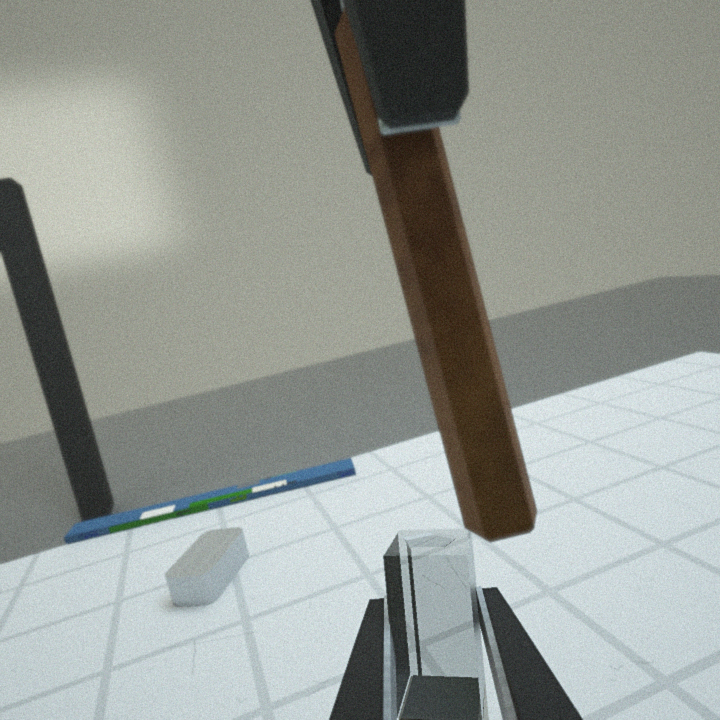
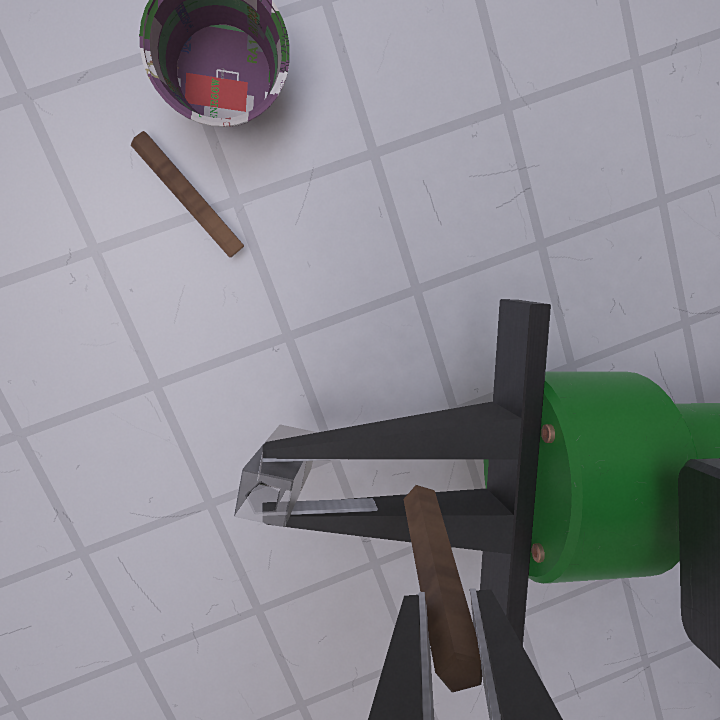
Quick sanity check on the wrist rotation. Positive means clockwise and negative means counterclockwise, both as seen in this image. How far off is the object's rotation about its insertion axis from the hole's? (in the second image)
-10°

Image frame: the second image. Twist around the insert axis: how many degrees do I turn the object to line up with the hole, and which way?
10°, clockwise

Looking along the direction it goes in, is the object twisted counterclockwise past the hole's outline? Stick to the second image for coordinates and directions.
Yes.

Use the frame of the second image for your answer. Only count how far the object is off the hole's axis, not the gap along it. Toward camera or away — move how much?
14.9 mm away from the camera.

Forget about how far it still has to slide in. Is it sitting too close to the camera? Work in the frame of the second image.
Yes

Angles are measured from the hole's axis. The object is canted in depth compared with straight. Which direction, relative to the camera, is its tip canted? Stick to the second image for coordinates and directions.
Toward the camera

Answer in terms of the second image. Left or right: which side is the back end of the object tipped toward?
Right

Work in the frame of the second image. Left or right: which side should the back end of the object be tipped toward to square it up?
Left

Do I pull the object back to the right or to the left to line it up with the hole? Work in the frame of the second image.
left

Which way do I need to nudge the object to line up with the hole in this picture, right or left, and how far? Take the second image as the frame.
Left, 36.3 mm

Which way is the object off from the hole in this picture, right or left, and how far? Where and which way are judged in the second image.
Right, 36.3 mm
